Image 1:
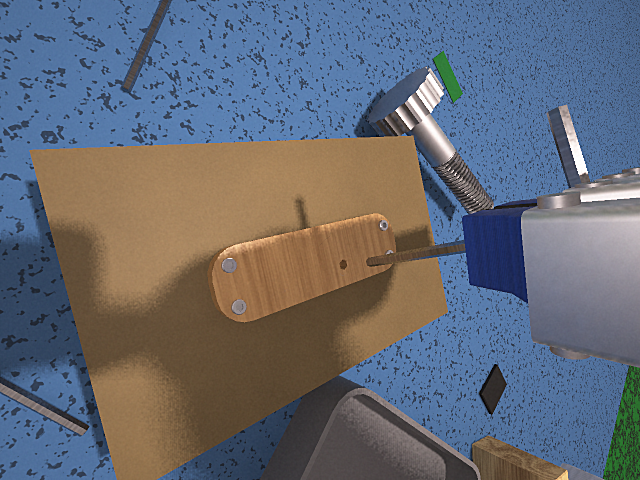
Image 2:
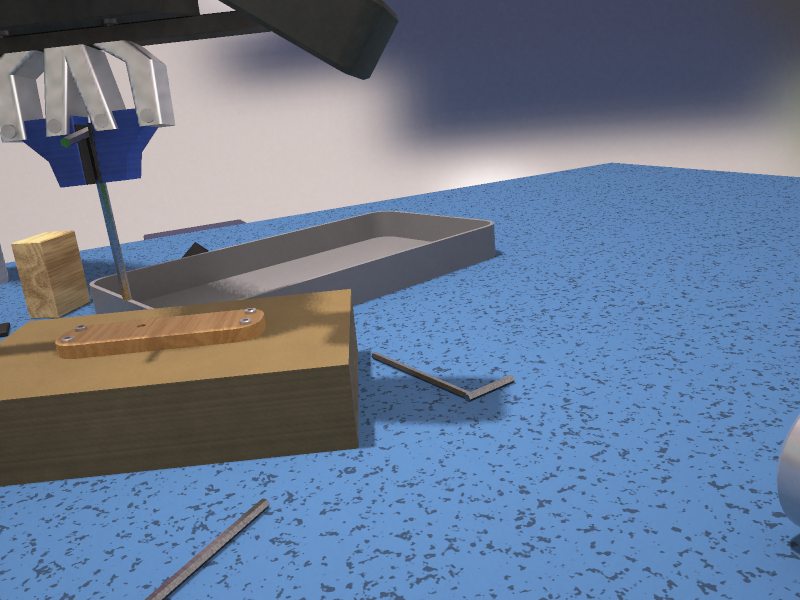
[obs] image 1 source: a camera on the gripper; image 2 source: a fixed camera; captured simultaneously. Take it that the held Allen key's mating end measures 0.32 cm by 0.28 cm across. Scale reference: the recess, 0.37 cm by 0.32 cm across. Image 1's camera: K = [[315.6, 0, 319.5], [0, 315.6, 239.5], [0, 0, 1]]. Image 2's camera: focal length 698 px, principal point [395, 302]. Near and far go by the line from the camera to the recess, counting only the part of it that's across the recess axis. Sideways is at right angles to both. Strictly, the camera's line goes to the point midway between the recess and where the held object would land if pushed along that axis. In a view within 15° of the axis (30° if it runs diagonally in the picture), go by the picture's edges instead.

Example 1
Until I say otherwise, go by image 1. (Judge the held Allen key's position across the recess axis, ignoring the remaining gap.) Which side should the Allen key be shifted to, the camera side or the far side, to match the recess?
The camera side, 3 mm.
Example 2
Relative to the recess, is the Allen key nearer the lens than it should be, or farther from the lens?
Farther
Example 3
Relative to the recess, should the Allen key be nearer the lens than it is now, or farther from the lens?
Nearer
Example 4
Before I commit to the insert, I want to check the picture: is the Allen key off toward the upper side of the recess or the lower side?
It's off toward the upper side in the picture.
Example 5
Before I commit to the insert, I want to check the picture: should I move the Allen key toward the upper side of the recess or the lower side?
Move it toward the lower side in the picture.
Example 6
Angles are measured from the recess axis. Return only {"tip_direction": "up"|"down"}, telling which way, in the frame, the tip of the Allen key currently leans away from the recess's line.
{"tip_direction": "down"}
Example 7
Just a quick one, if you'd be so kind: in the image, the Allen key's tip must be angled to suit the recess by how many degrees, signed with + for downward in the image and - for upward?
-5°
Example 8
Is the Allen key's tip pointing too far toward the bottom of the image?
Yes
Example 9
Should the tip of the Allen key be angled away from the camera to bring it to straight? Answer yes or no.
no
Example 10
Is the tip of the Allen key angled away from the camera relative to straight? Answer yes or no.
yes
